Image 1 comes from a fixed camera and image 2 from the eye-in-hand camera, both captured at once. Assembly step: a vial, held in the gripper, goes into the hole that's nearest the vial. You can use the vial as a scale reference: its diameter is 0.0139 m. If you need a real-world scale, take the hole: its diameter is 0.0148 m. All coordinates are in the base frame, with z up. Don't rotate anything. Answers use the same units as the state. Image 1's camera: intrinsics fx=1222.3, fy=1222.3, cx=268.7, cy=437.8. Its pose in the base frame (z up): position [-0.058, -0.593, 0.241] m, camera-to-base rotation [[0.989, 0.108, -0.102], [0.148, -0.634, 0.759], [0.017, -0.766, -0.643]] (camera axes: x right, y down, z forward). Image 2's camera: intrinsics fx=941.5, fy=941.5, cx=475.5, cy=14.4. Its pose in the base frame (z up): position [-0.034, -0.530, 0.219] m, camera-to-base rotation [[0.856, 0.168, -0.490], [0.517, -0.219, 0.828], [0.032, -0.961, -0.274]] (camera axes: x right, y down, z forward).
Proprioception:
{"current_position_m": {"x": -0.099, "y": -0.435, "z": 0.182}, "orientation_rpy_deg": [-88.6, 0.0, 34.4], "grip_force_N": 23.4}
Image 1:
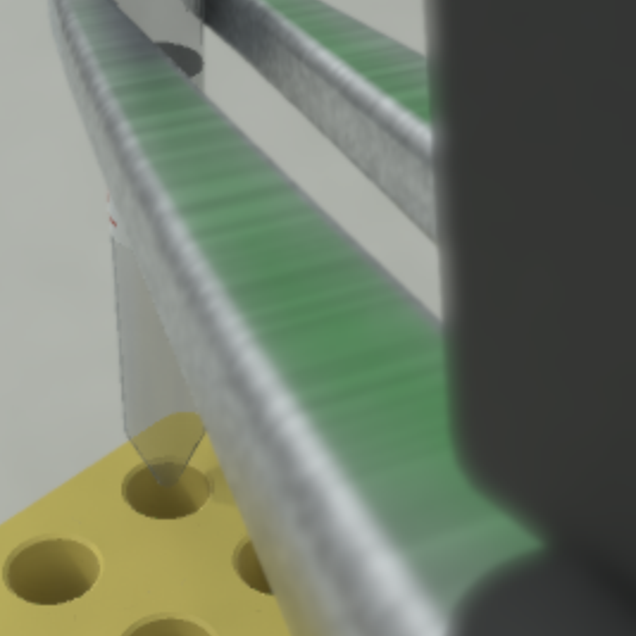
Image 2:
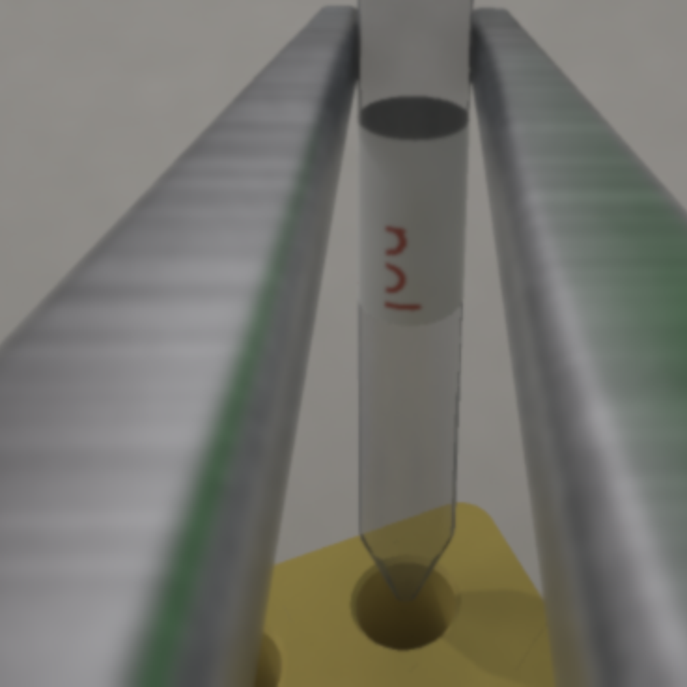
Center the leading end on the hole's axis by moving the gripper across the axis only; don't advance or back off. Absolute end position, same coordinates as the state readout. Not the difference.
{"x": -0.099, "y": -0.435, "z": 0.182}
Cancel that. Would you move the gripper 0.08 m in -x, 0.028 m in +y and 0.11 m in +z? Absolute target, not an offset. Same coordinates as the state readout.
{"x": -0.179, "y": -0.407, "z": 0.292}
